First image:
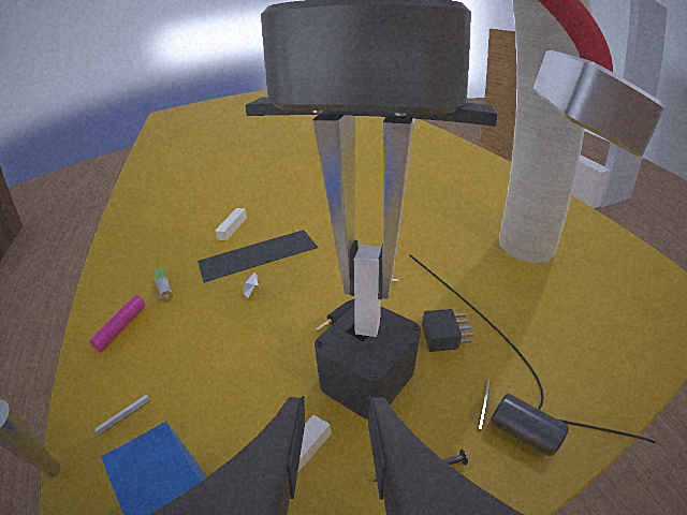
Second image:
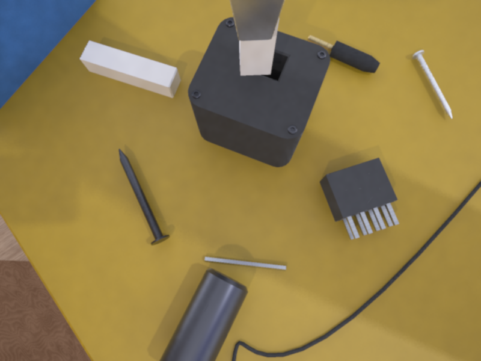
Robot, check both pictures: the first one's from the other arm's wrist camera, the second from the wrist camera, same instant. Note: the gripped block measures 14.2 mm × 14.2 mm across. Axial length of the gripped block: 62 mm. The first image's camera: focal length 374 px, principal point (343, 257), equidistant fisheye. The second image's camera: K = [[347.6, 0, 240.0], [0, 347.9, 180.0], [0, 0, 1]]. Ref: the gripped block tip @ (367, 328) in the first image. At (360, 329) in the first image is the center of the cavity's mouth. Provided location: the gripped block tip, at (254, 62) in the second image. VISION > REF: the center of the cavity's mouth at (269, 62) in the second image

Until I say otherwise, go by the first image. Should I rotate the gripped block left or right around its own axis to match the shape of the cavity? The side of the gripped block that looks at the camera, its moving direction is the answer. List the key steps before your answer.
Across its tip, its midline runs from (358, 327) to (377, 330)
Matched to the cavity, that would run from (360, 324) to (375, 332)
So it's rolled about 24° right
Answer: Left

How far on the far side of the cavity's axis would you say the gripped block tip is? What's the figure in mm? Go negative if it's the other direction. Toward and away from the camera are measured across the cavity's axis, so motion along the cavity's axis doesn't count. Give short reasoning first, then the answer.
The first image: tip at (367, 328), cavity at (360, 329)
The second image: tip at (254, 62), cavity at (269, 62)
Let g be the gap along the axis, d the offset away from the first image's camera, and s the offset to the right in the first image
s ≈ 4.8 mm
In the first image it looks 0.7 mm out along the axis: 0.69 g + 0.72 d - 0.01 s = 0.7
In the second image it looks -7.1 mm across the axis (right is positive): 0.93 d + 0.37 s = -7.1
Solving: g = 11.0 mm, d = -9.5 mm
Answer: -9.5
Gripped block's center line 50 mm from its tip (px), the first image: (368, 268)
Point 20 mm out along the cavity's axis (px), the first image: (360, 309)
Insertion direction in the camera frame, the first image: [0.03, 0.82, 0.58]
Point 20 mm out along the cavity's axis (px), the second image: (272, 38)
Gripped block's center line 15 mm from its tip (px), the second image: (256, 43)
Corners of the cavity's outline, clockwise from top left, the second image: (261, 46), (288, 55), (278, 80), (250, 70)
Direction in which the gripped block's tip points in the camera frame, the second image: [0.00, 0.24, 0.97]
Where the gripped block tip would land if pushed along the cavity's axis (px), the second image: (253, 74)
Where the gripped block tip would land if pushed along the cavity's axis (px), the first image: (367, 339)

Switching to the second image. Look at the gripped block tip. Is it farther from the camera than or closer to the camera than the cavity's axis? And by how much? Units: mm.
Closer, 7.7 mm
